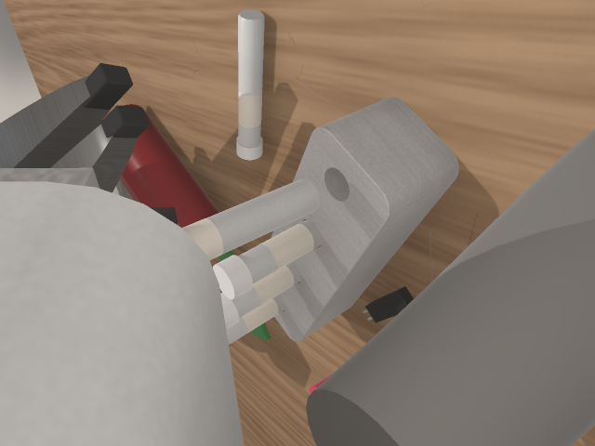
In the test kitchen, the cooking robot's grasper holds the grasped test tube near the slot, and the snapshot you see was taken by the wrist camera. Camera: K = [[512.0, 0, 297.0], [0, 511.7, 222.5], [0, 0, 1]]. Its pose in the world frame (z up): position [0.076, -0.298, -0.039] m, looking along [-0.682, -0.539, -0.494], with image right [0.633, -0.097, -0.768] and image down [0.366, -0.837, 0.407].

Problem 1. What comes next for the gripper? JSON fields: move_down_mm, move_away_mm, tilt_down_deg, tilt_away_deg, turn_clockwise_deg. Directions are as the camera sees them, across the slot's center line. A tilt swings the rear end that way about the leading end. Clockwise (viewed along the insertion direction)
{"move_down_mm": 0.9, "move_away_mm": 1.7, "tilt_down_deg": 3, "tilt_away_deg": 1, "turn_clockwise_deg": 0}
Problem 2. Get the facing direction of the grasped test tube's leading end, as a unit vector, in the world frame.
[0.02, -0.04, -1.00]
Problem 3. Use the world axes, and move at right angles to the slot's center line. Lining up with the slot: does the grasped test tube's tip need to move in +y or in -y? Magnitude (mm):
-y, 1.7 mm
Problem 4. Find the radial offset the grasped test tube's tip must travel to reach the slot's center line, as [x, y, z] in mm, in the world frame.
[-0.8, -1.7, 0.0]
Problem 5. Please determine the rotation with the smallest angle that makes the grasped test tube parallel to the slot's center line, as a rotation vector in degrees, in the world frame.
[2, 1, 0]
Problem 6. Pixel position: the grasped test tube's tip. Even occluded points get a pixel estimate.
(309, 194)
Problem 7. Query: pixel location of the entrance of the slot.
(336, 184)
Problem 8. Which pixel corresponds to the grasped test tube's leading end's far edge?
(301, 198)
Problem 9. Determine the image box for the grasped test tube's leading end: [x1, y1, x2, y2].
[299, 179, 319, 209]
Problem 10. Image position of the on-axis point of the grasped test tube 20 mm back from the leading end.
(249, 220)
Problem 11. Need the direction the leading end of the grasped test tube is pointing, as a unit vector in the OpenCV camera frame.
[0.78, -0.37, 0.51]
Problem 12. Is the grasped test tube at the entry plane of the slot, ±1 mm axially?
No
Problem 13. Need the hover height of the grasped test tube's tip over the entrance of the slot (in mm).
10.9 mm
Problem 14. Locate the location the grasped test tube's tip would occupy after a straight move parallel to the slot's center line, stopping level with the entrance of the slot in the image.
(338, 180)
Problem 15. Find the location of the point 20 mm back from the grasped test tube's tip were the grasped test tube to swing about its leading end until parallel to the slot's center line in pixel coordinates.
(250, 224)
